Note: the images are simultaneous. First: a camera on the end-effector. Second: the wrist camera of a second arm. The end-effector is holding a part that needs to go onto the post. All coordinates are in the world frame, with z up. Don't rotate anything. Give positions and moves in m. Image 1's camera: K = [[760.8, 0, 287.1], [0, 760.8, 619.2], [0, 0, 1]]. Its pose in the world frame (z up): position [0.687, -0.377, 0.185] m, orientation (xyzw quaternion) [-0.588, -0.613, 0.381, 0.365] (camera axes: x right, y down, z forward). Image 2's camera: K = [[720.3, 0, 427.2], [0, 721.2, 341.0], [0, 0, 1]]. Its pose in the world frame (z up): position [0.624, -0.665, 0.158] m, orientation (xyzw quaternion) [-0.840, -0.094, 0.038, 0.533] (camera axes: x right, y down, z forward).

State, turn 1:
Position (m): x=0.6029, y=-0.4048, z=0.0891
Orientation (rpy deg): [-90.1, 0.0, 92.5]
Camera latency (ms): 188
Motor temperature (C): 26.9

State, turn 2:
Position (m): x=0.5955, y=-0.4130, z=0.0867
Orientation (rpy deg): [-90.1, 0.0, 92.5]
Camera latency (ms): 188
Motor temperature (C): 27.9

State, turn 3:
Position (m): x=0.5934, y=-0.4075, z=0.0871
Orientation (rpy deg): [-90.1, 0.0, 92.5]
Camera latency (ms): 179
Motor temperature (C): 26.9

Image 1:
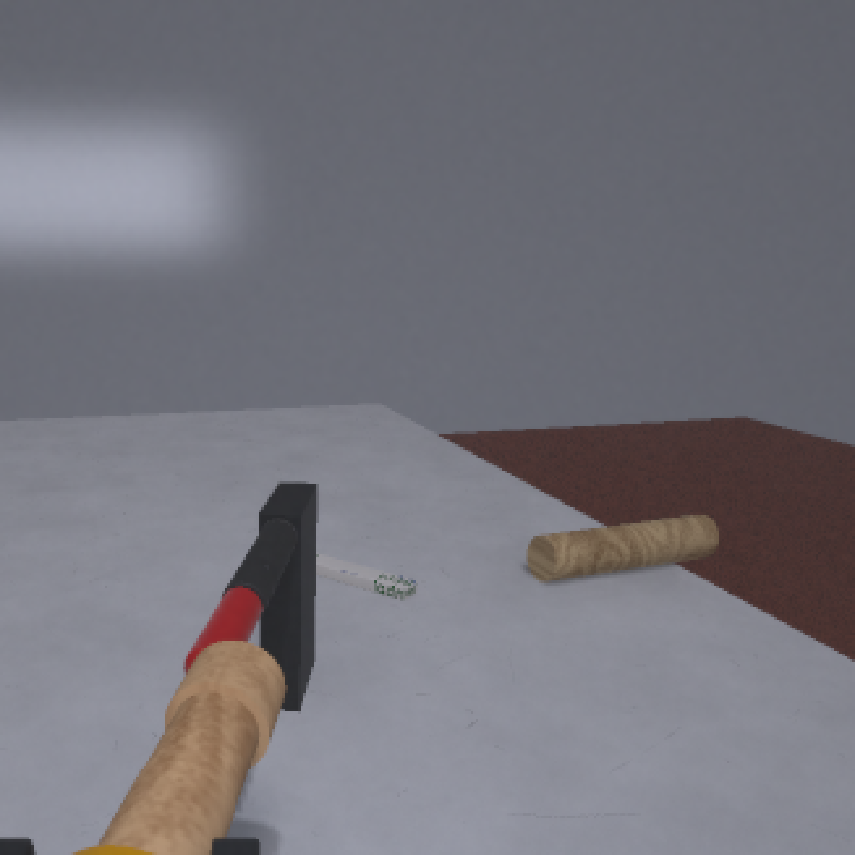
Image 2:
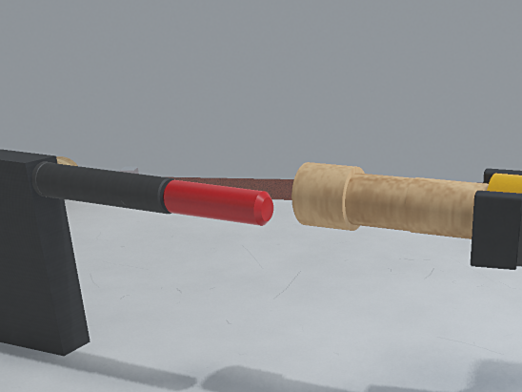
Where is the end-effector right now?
x=0.5934, y=-0.4075, z=0.0871
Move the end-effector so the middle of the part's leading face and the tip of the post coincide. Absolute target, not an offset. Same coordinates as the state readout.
x=0.5810, y=-0.4177, z=0.0824
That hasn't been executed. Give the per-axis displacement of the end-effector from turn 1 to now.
x=-0.0095, y=-0.0027, z=-0.0020
